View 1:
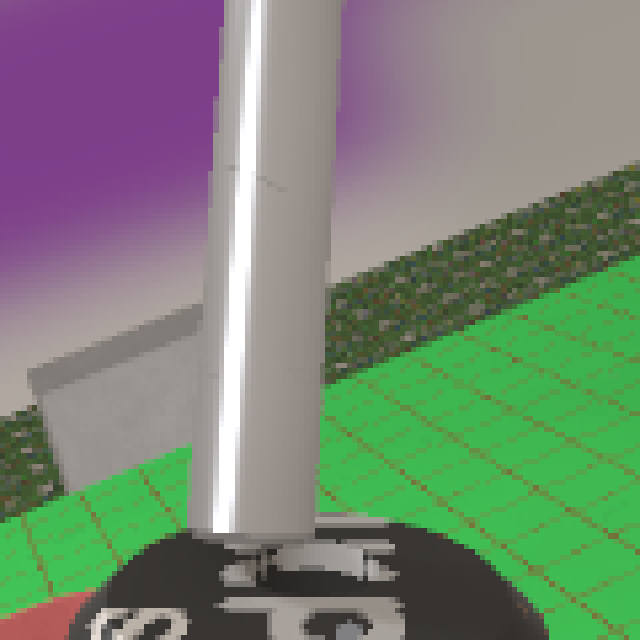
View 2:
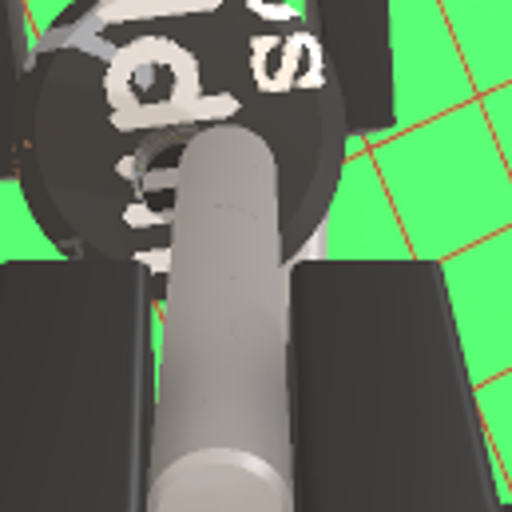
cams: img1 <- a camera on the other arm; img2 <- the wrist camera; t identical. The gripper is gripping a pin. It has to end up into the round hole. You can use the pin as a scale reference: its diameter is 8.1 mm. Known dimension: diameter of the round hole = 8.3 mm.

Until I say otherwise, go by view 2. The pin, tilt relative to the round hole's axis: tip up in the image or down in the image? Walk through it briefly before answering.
Tip at (227, 169)
50 mm back along its center line: (222, 416)
If it were straight, that would be at (237, 129)
The difference has a component of 287.6 px down in the image
At about 17.03 px/mm, that's 287.6 / 17.03 = 16.9 mm
Its back end leans asin(16.9 / 50) = 20° that way, so its tip points up in the image
So: up
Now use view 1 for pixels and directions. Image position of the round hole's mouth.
(312, 566)
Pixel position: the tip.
(249, 540)
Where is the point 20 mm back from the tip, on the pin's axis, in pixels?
(270, 217)
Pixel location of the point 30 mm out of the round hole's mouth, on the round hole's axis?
(310, 85)
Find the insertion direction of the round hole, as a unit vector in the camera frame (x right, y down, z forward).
[0.01, 1.00, 0.05]
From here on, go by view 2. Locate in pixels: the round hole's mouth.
(180, 172)
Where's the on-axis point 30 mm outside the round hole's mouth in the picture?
(176, 153)
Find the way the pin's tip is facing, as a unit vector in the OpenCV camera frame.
[-0.01, -0.35, 0.94]
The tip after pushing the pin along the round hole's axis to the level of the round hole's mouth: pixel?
(226, 170)
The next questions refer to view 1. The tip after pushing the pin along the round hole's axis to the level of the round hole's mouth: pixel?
(249, 564)
